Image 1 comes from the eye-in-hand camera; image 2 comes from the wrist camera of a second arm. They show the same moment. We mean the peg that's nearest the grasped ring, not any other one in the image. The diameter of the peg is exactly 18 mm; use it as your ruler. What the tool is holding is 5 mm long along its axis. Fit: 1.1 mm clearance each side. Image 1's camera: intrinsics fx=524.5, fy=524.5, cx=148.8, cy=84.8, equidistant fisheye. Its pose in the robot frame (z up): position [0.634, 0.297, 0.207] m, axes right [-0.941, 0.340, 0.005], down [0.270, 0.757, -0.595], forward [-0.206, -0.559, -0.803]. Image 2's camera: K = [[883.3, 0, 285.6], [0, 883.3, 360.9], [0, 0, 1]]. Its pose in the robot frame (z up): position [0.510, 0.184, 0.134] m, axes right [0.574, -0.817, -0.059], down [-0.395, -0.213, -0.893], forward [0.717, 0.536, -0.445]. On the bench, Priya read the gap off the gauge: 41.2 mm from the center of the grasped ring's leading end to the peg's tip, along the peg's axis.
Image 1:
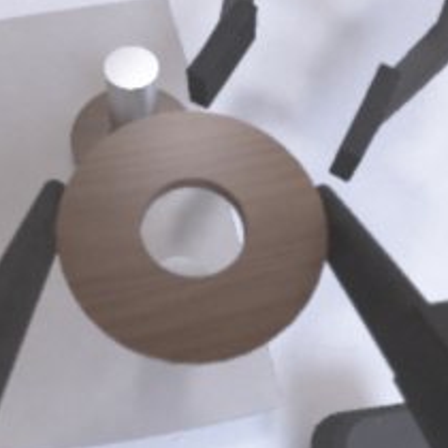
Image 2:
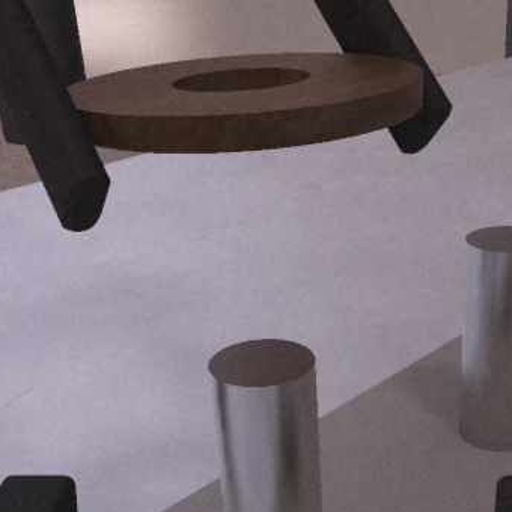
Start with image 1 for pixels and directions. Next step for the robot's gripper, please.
It's lined up and straight, so guide it straight on.
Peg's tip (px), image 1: (180, 288)
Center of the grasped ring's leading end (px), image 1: (192, 233)
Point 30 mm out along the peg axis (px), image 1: (188, 254)
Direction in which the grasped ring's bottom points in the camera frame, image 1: [0.00, 0.60, 0.80]
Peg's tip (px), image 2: (261, 361)
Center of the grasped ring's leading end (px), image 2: (243, 111)
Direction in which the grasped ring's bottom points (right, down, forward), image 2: [0.06, 0.89, 0.45]
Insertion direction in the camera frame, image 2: [0.06, 0.89, 0.45]
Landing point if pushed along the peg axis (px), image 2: (263, 362)
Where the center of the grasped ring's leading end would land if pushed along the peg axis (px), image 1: (180, 286)
